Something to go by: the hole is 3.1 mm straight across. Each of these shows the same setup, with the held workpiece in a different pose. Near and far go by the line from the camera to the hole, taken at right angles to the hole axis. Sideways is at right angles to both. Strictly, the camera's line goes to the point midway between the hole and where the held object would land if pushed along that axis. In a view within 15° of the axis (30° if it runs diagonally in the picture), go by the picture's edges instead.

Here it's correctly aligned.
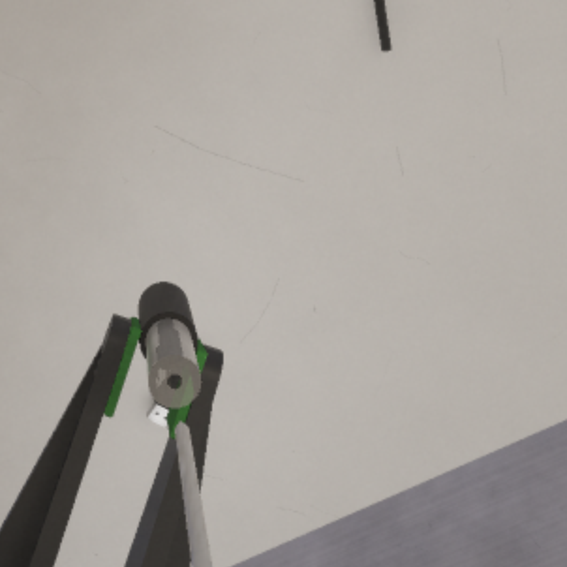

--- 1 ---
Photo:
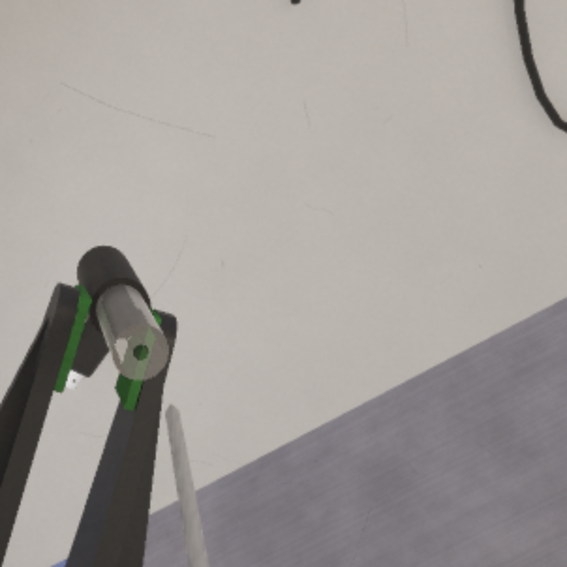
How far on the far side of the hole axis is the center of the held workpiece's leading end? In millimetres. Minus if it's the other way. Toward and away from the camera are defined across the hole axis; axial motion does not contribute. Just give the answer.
6.8
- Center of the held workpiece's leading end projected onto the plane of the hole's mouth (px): [159, 381]

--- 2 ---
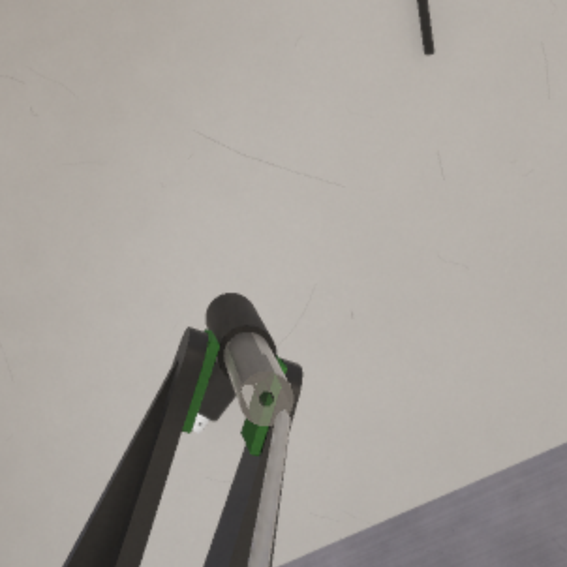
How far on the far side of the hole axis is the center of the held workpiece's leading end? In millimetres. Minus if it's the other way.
-4.3
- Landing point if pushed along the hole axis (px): [267, 374]

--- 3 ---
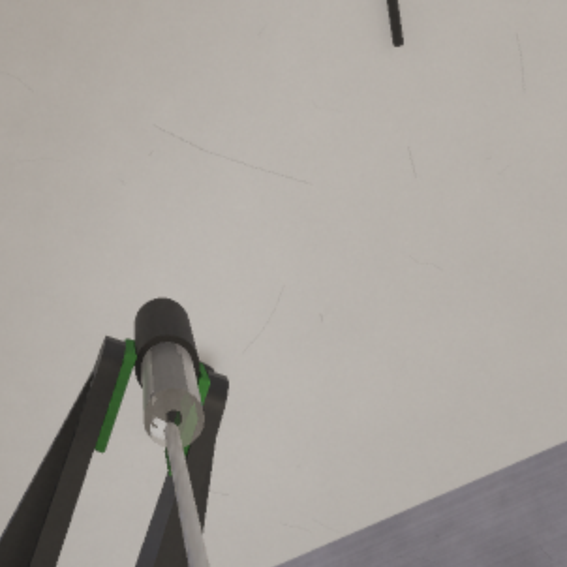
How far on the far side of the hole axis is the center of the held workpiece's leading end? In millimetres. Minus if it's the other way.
0.5
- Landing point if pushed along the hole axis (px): [169, 421]

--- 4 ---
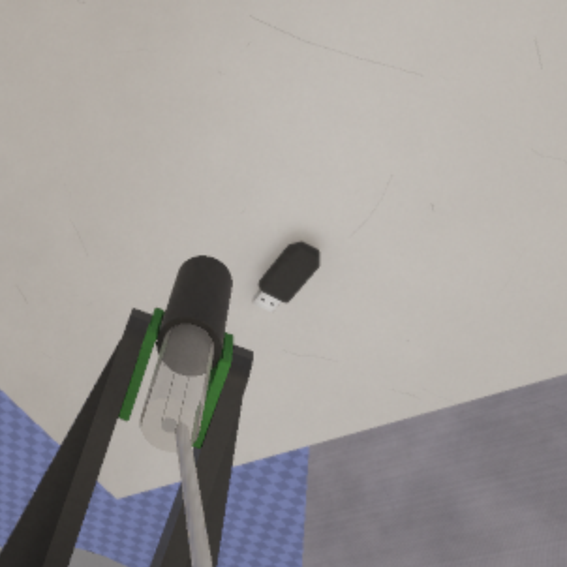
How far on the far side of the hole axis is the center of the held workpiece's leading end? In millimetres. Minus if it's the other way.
-1.8
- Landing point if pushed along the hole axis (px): [181, 419]

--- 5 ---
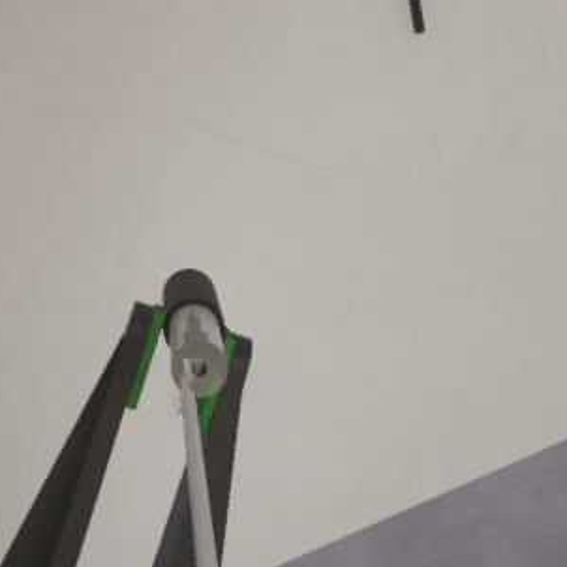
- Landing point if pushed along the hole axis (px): [185, 369]
